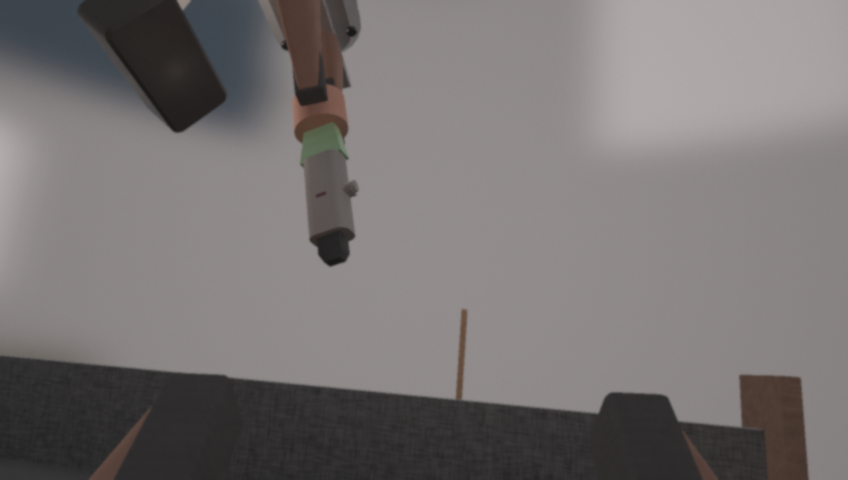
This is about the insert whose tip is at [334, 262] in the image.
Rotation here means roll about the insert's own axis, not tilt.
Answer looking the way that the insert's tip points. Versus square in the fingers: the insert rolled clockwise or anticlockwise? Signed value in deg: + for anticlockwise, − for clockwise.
-13.3
